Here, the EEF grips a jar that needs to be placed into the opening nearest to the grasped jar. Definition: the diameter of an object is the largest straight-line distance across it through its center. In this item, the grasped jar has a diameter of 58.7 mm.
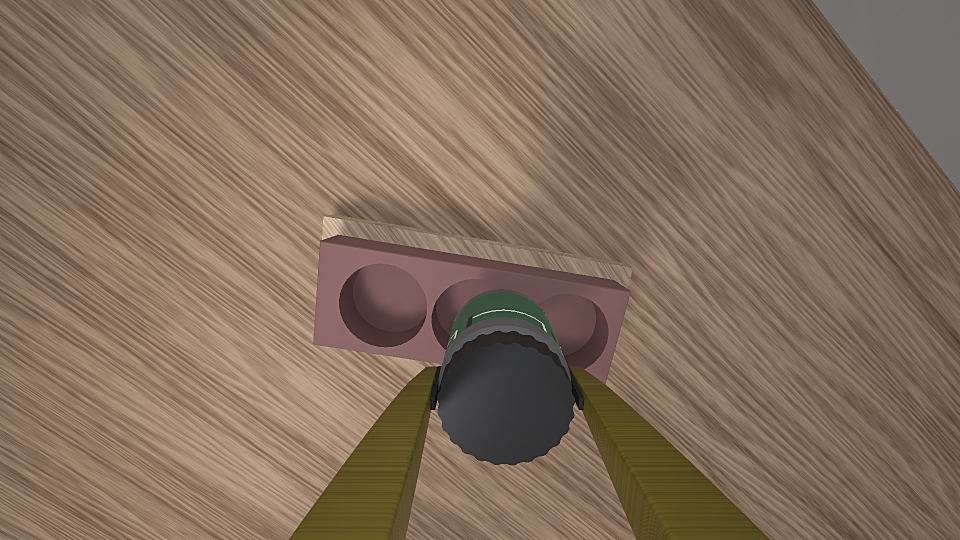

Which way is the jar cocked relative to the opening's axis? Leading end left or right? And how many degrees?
Right, 2°

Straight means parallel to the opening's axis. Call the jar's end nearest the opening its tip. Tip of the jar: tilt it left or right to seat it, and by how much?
Left by 2°

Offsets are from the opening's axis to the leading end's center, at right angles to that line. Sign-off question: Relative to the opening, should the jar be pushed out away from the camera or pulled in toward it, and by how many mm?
Out away from the camera, 2.4 mm

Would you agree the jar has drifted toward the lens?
Yes

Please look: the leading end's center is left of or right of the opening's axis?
Right

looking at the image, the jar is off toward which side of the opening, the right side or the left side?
the right side

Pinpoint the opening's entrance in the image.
(475,321)

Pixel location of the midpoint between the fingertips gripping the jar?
(502,370)

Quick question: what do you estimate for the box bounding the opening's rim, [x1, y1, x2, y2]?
[431, 279, 518, 360]

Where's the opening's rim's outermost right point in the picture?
(518,318)

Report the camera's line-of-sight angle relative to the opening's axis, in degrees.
21°

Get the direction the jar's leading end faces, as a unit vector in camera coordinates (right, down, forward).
[0.03, -0.23, 0.97]

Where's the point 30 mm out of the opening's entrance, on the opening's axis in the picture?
(474,339)

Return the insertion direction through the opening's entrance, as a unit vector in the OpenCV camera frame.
[0.00, -0.23, 0.97]

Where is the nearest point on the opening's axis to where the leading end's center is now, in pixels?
(474,340)

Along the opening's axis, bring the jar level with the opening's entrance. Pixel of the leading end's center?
(498,316)

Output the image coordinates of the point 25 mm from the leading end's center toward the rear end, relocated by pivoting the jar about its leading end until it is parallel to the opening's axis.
(504,354)
